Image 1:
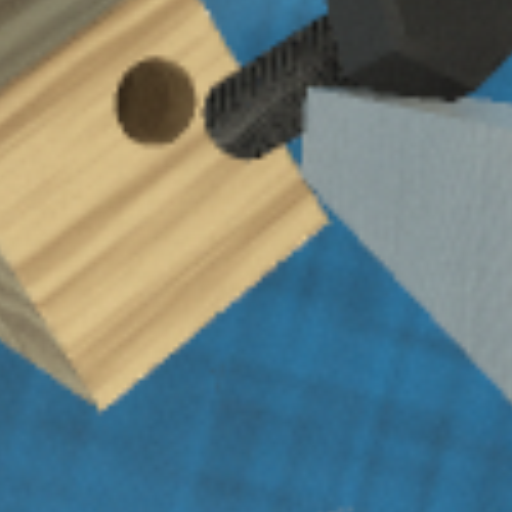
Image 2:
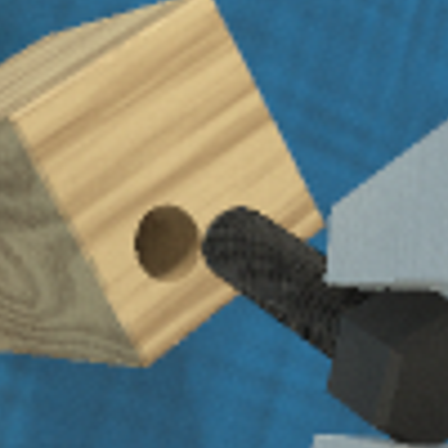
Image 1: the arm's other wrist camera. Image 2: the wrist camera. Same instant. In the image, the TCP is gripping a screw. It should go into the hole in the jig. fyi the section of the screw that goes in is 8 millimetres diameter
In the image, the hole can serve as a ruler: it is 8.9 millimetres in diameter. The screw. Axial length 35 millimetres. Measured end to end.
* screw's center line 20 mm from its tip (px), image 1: (352, 54)
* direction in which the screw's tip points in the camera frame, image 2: [-0.46, -0.34, 0.82]
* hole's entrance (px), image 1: (156, 102)
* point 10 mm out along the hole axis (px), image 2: (218, 242)
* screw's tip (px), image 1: (239, 119)
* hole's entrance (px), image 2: (168, 243)
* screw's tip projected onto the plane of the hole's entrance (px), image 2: (156, 242)
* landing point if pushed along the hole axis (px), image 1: (170, 102)
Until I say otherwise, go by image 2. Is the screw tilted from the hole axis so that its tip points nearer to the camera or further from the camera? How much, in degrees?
2 deg further
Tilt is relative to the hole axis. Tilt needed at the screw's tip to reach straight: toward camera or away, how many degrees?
Toward, 2°
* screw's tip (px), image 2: (232, 240)
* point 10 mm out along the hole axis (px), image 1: (200, 112)
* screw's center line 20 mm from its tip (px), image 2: (343, 316)
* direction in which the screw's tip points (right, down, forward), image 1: [-0.39, 0.40, 0.83]
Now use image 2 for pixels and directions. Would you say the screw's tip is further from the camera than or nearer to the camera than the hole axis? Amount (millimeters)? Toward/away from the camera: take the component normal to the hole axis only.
1.5 mm nearer
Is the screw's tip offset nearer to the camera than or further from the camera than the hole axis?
nearer
